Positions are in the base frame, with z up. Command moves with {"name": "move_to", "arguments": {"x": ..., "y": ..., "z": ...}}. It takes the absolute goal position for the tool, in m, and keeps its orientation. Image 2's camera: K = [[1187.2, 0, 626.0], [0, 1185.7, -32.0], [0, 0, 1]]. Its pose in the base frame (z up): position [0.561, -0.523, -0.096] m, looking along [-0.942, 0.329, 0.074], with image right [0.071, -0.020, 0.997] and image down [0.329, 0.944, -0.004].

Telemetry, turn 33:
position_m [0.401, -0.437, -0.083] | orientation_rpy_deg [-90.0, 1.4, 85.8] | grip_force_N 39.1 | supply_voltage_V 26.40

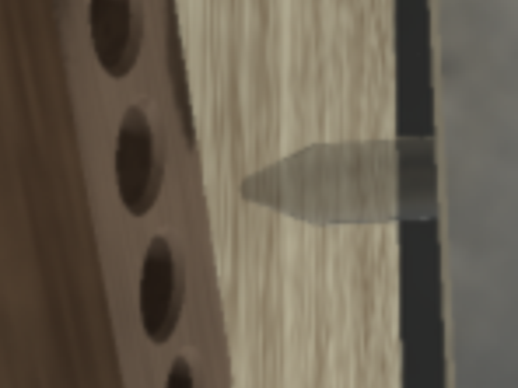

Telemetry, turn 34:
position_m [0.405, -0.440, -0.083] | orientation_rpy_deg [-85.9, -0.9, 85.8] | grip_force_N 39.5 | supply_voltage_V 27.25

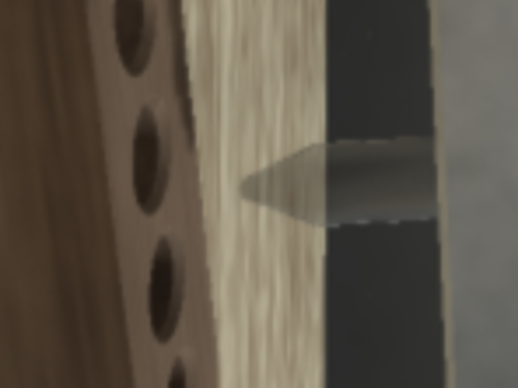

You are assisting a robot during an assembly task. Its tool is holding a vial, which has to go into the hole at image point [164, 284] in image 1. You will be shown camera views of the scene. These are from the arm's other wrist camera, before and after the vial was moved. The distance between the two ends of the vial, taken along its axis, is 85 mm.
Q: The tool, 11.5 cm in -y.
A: {"name": "move_to", "arguments": {"x": 0.405, "y": -0.555, "z": -0.083}}
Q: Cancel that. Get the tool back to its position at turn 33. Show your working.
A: Now at [0.405, -0.440, -0.083]
Move by [-0.004, 0.003, 0.000]
x: 0.405 - 0.004 = 0.401
y: -0.440 + 0.003 = -0.437
z: -0.083 + 0.000 = -0.083
Answer: {"name": "move_to", "arguments": {"x": 0.401, "y": -0.437, "z": -0.083}}
